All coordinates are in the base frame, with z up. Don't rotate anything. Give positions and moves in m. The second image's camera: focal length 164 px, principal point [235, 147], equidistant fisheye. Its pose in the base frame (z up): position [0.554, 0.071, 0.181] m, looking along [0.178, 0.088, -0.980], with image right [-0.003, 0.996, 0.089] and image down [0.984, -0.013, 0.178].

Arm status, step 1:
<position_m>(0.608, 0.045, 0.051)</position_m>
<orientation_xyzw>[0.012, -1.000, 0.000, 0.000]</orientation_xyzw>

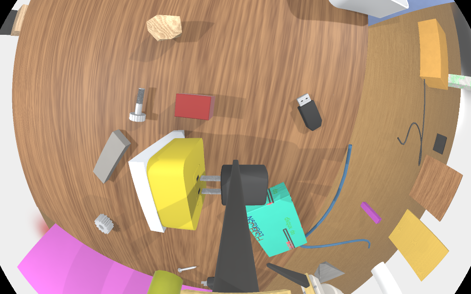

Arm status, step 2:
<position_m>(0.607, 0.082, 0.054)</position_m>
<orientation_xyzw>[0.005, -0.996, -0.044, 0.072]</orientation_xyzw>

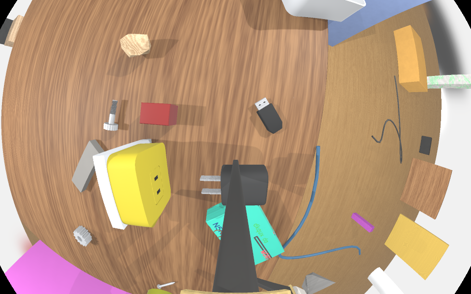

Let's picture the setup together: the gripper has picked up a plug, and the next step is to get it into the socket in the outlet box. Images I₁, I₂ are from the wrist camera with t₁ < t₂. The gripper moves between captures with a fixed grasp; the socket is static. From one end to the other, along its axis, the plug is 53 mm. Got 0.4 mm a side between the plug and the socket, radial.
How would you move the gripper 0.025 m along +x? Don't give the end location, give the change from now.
(0.025, 0.000, 0.000)

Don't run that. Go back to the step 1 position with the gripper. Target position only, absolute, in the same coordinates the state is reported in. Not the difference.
(0.608, 0.045, 0.051)
